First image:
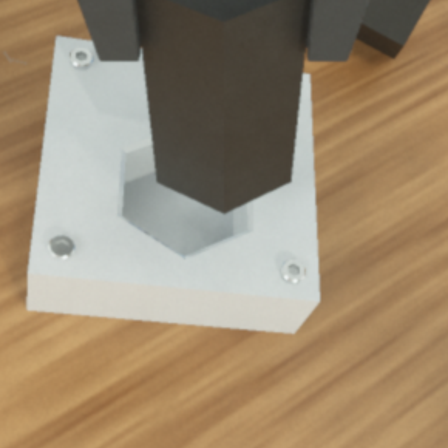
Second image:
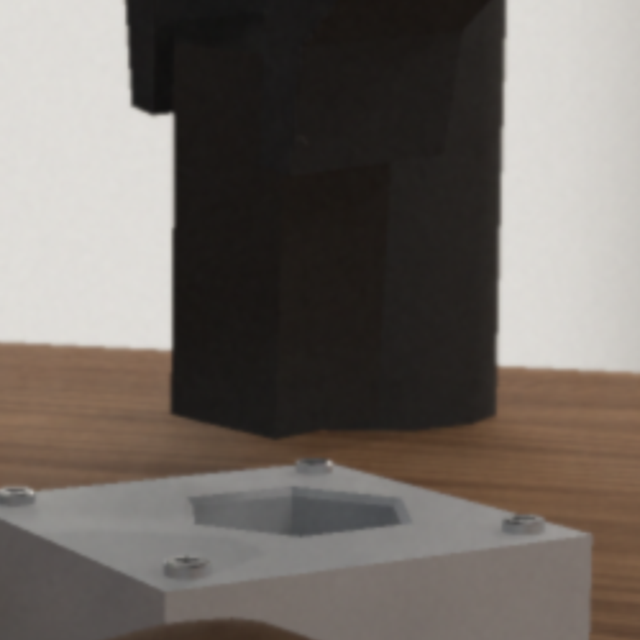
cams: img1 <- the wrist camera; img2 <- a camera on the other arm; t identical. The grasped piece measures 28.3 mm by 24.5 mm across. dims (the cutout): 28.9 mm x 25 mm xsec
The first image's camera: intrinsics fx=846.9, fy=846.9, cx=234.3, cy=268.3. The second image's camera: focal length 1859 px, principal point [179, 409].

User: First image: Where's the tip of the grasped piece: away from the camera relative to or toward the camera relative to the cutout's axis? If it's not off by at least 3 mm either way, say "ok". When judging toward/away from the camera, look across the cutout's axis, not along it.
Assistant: ok

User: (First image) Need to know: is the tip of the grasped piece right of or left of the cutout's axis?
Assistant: Right

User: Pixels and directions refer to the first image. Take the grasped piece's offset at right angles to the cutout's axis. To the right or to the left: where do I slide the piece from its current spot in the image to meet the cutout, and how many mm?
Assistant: To the left, 4.1 mm

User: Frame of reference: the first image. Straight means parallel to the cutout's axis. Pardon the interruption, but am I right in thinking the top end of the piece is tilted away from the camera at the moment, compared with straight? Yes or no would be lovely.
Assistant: Yes

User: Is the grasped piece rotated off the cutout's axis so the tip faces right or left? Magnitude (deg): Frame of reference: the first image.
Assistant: Right, 14°

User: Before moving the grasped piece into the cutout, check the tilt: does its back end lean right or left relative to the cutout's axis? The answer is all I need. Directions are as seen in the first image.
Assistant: Left

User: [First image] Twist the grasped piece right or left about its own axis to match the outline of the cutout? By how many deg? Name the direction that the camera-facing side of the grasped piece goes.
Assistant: 0°

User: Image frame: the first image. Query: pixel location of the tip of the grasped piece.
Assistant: [224, 152]

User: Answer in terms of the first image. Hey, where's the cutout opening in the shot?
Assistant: [187, 189]

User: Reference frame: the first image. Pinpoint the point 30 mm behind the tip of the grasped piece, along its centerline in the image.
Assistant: [223, 28]

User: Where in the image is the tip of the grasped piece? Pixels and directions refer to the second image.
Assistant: [272, 395]

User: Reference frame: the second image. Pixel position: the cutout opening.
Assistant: [295, 509]

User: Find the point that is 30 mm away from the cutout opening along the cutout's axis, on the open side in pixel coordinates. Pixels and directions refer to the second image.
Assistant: [296, 262]

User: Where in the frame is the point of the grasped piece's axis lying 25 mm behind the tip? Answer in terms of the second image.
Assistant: [278, 196]

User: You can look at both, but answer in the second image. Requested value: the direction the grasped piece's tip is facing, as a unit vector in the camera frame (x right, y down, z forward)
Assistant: [-0.01, 0.93, 0.37]

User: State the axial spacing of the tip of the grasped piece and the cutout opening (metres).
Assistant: 0.0136 m

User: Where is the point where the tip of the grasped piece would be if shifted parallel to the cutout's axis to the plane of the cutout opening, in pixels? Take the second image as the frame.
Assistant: [272, 504]

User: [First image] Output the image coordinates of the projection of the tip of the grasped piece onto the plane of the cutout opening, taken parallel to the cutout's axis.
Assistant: [209, 189]

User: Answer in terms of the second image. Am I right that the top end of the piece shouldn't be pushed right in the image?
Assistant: Yes

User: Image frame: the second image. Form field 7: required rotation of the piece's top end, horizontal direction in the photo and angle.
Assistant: Left, 2°
